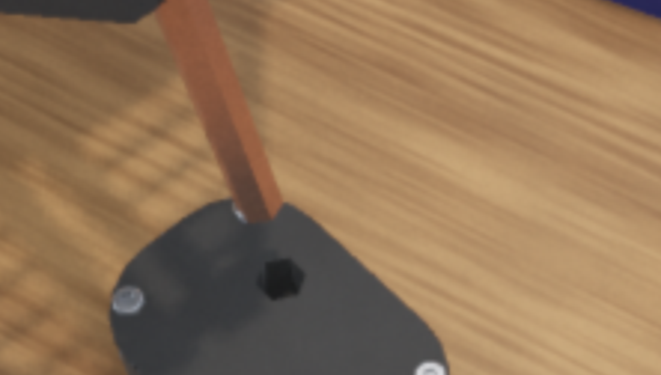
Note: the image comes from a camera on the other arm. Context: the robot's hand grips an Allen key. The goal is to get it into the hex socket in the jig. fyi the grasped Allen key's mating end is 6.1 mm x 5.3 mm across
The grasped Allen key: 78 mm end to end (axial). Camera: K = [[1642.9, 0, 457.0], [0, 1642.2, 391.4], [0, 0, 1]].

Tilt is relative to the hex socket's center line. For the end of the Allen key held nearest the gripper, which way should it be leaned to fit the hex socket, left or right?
right

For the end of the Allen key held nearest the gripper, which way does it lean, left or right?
left

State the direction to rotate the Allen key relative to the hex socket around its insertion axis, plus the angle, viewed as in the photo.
counterclockwise, 10°

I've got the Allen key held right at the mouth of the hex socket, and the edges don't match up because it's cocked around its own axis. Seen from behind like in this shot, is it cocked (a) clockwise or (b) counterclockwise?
a

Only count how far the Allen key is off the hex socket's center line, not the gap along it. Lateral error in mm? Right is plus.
-0.7 mm

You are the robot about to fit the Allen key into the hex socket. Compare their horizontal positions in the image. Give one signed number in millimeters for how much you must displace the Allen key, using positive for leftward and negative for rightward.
-0.7 mm

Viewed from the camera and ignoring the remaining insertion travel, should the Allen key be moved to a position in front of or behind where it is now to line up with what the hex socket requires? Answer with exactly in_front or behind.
in_front
